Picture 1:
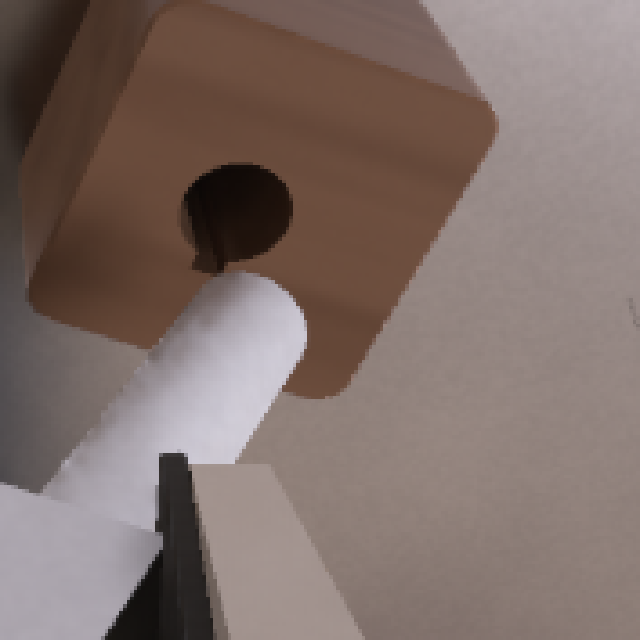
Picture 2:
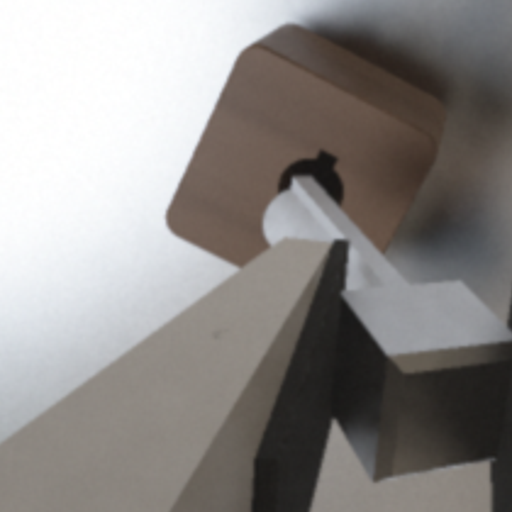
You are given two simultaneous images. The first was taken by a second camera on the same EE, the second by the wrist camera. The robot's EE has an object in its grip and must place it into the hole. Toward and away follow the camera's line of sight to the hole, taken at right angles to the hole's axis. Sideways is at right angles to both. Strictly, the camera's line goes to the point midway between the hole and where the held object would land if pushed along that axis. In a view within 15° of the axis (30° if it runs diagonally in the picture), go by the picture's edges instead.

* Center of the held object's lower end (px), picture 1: (248, 325)
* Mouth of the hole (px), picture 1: (235, 213)
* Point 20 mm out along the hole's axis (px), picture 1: (285, 381)
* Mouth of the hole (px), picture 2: (311, 190)
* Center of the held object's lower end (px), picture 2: (298, 220)
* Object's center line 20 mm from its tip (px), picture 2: (364, 304)
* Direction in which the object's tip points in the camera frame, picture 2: [-0.43, -0.36, 0.83]
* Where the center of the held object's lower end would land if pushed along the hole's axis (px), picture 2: (319, 185)
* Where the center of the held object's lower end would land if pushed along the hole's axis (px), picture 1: (220, 223)
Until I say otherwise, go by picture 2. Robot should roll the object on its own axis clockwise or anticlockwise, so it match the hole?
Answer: clockwise
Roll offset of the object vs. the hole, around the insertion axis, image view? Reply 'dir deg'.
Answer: ccw 21
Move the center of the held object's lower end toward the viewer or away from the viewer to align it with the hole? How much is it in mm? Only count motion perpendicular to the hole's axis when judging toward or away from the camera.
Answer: 1 mm away
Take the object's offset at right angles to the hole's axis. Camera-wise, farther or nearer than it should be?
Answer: Nearer
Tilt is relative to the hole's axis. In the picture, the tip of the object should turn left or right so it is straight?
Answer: right
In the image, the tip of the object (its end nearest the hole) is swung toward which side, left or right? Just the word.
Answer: left
